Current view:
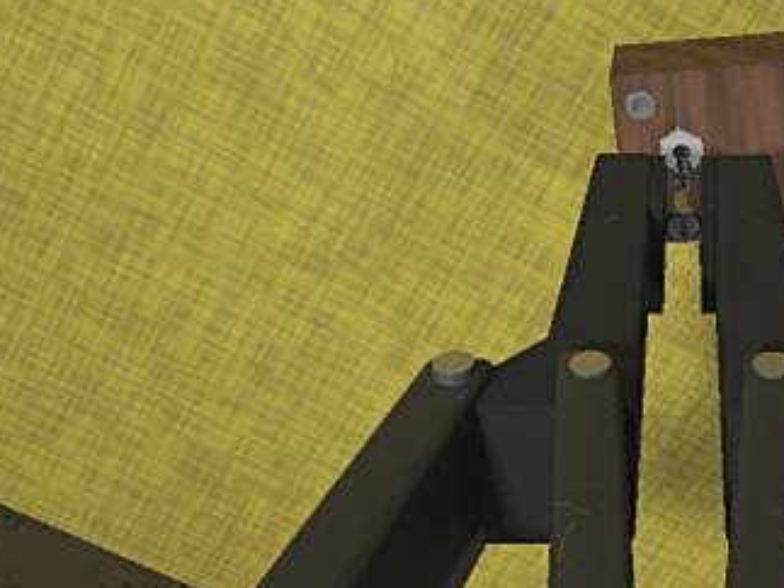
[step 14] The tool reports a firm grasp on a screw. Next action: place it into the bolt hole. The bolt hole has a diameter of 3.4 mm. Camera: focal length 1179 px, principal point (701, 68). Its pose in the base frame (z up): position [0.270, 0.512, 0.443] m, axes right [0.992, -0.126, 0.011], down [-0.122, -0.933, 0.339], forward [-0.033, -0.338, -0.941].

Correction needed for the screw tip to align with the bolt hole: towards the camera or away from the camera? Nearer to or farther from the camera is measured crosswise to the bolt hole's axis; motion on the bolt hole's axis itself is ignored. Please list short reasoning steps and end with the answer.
Tip at (683, 164), bolt hole at (681, 152)
Gap along the axis ≈ 8.2 mm
Pushed straight in, it lands at (683, 146)
Its miss has a component of 5.7 px towards the camera
Scale that way ≈ 4.88 px/mm
Offset = 5.7 / 4.88 = 1.2 mm
=> away
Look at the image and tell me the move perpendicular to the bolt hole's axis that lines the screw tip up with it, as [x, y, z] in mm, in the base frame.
[-0.5, -1.1, 0.0]
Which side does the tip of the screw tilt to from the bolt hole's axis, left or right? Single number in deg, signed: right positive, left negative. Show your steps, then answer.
Tip at (683, 164)
20 mm back along its center line: (683, 215)
If it were straight, that would be at (683, 215)
The difference has a component of 0.0 px right
At about 6.04 px/mm, that's 0.0 / 6.04 = 0.0 mm
Its rear end leans asin(0.0 / 20) = 0° that way
=> 0
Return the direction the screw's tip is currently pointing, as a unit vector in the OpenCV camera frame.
[-0.01, -0.34, 0.94]
